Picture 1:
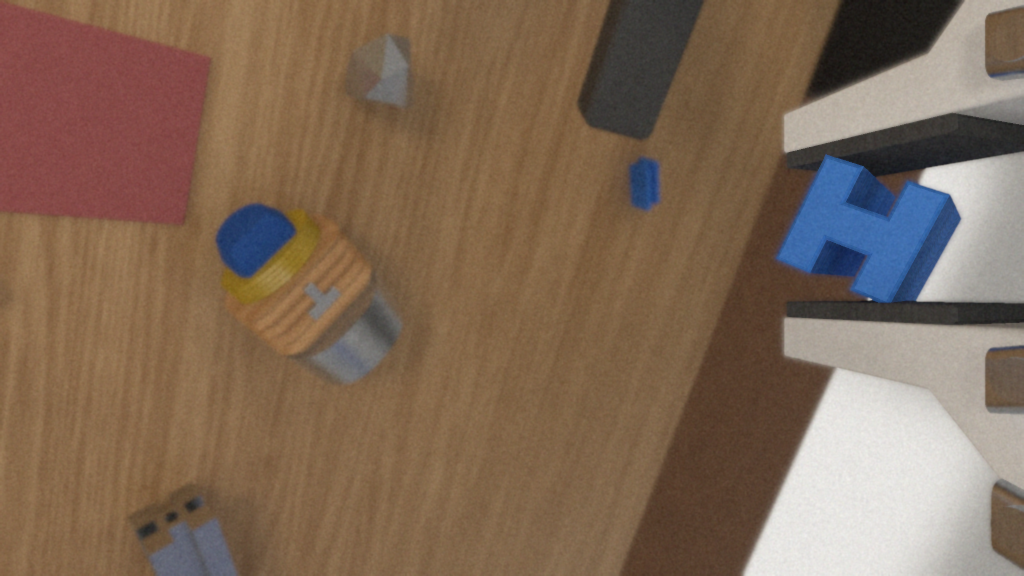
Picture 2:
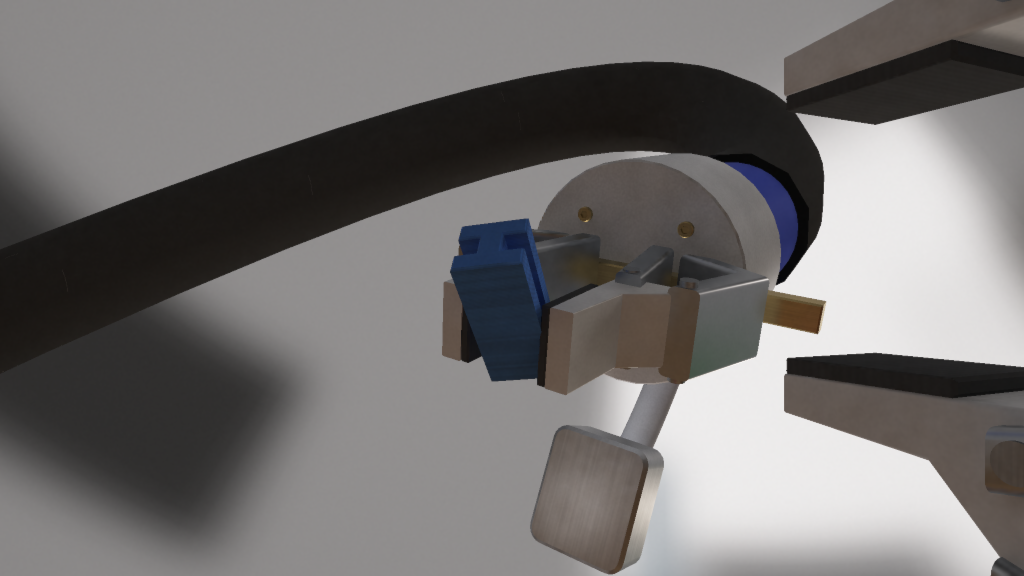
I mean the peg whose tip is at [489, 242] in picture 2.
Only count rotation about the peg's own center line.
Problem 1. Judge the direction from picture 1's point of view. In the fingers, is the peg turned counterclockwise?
no
